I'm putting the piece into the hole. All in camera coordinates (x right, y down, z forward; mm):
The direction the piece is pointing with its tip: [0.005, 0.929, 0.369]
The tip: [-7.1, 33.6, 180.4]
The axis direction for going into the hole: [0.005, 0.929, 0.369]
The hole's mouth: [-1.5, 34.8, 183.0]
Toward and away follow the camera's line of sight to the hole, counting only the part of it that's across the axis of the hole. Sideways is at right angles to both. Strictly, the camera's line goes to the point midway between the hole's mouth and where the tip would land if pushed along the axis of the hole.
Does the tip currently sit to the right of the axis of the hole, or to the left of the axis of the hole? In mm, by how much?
6 mm left

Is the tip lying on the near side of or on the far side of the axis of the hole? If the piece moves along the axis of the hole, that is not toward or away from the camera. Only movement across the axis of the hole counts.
near side

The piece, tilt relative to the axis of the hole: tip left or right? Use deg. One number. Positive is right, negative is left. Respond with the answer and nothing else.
0
